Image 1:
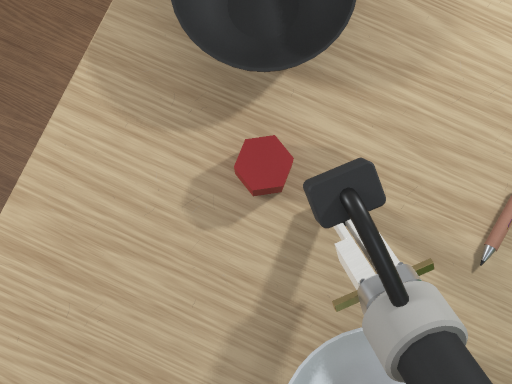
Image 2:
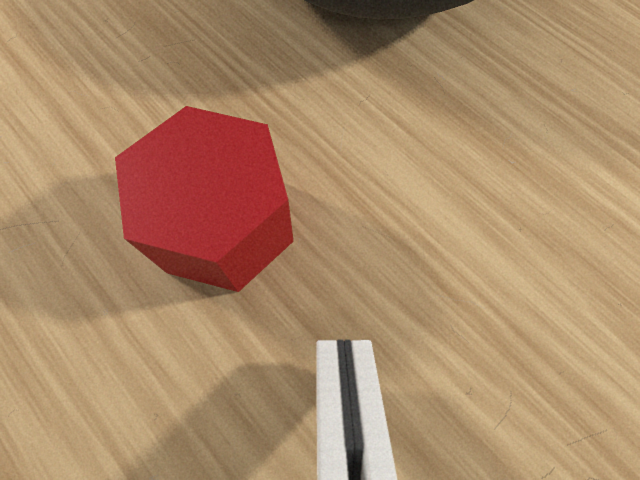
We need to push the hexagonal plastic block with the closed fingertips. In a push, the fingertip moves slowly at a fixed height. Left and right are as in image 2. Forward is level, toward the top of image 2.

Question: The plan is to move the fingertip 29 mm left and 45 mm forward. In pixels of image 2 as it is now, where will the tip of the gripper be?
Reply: [261, 230]

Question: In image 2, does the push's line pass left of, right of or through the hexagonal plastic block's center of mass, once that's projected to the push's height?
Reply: Right of it

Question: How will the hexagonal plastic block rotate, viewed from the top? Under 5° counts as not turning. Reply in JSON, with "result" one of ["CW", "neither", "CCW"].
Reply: {"result": "CCW"}
